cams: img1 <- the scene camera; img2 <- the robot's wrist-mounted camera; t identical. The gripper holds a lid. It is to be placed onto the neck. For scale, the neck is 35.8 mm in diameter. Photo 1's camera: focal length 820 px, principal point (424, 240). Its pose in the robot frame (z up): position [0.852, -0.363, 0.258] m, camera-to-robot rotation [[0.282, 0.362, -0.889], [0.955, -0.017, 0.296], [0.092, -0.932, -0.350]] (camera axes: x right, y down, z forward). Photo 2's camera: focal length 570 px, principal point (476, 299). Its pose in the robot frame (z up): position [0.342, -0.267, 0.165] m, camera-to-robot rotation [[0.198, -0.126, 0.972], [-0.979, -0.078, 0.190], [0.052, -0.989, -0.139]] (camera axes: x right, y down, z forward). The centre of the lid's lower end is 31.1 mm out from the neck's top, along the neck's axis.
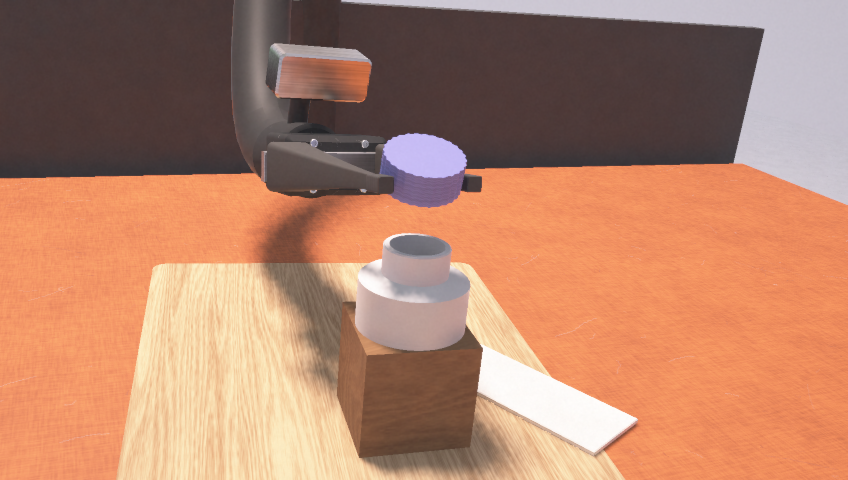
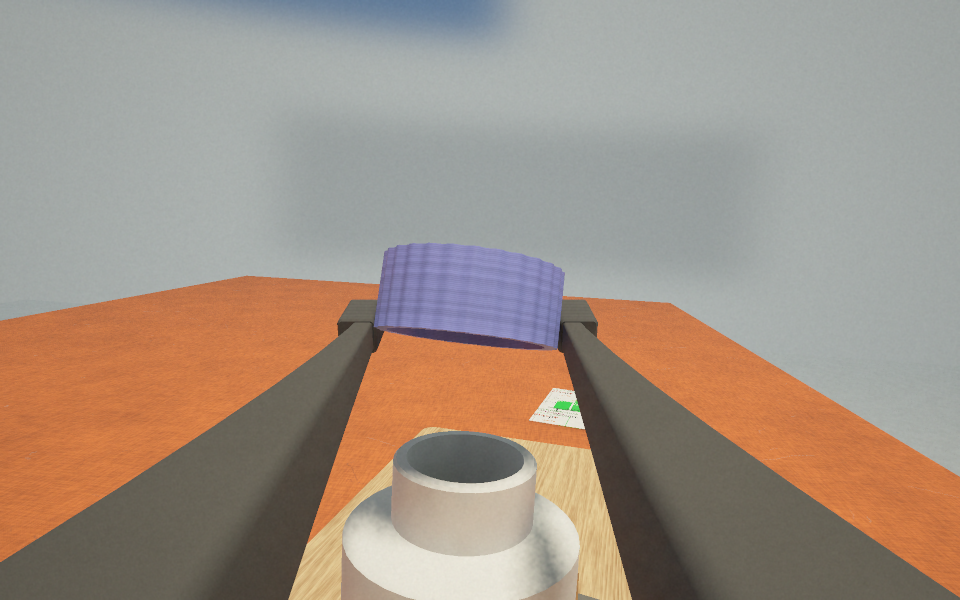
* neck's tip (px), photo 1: (417, 244)
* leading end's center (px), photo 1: (419, 183)
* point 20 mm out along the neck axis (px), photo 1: (421, 208)
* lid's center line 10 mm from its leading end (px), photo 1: (422, 167)
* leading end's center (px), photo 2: (465, 339)
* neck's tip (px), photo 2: (465, 456)
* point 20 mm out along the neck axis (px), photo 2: (469, 378)
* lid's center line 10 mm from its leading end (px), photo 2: (470, 296)
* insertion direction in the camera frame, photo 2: [-0.05, 0.99, 0.14]
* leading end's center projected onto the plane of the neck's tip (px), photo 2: (459, 466)
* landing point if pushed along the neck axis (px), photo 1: (414, 240)
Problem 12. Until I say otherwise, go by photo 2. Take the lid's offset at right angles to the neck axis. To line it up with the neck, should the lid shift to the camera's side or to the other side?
the other side
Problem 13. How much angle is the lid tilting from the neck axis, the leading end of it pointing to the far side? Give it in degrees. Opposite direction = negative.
-16
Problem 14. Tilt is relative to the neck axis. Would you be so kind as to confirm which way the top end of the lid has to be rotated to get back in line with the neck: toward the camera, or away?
Toward
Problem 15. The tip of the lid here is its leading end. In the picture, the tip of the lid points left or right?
left
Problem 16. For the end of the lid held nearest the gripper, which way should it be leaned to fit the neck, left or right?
left
